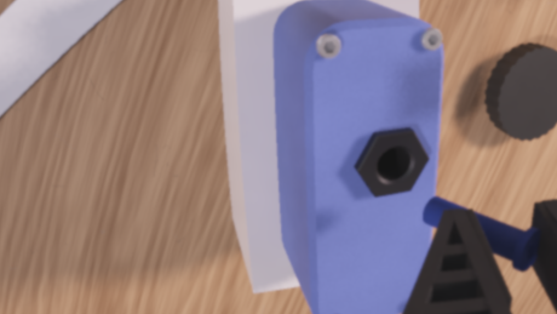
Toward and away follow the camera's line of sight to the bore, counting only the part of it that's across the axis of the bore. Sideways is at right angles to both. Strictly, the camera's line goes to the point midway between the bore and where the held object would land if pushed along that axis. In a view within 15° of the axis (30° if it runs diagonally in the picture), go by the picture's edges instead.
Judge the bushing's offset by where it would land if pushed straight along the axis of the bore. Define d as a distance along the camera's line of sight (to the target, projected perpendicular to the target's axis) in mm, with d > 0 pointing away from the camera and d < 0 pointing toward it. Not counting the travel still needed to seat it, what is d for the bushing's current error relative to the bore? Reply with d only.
9.8
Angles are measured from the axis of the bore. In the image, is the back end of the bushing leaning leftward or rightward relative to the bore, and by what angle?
Rightward, 18.1°
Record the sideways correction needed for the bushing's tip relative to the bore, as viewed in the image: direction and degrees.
Right, 18.1°
